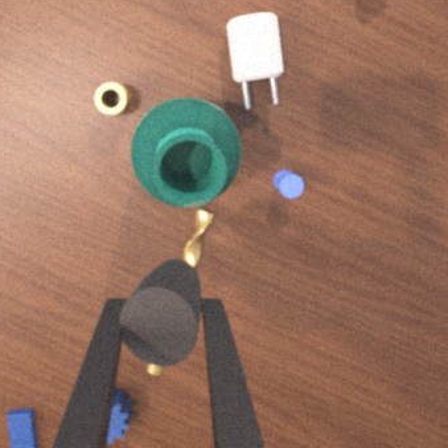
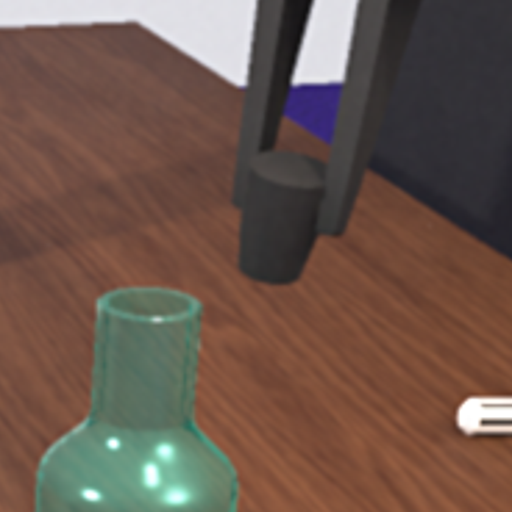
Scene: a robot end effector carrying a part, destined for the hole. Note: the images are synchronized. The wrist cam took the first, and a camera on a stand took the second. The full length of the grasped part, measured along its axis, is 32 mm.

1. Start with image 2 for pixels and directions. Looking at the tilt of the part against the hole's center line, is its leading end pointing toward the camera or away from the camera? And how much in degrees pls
8° away
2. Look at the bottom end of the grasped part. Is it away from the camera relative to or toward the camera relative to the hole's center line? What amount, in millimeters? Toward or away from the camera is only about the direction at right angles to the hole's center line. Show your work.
Leading end at (269, 270), hole at (149, 303)
Gap along the axis ≈ 2.8 mm
Pushed straight in, it lands at (268, 280)
Its miss has a component of 29.8 px away from the camera
Scale that way ≈ 1.1 px/mm
Offset = 29.8 / 1.1 = 27.1 mm
So: 27.1 mm away
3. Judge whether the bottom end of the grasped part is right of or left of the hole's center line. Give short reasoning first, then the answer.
Leading end at (269, 270), hole at (149, 303)
Gap along the axis ≈ 2.8 mm
Pushed straight in, it lands at (268, 280)
Its miss has a component of 116.5 px right
Scale that way ≈ 3.63 px/mm
Offset = 116.5 / 3.63 = 32.1 mm
So: Right
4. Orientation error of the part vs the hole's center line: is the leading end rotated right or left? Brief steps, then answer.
Leading end at (269, 270)
30 mm back along its center line: (291, 174)
If it were straight, that would be at (278, 168)
The difference has a component of 13.0 px right
At about 3.7 px/mm, that's 13.0 / 3.7 = 3.5 mm
Its tail end leans asin(3.5 / 30) = 7° that way, so its leading end points left
So: Left
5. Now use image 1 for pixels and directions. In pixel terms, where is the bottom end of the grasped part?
(176, 281)
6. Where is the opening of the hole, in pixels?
(189, 171)
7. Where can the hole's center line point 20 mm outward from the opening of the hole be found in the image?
(192, 181)
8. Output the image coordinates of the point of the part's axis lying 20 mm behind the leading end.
(166, 307)
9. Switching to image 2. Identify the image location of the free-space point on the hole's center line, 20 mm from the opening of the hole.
(154, 234)
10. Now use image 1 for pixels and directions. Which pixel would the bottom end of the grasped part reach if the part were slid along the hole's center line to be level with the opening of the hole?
(176, 278)
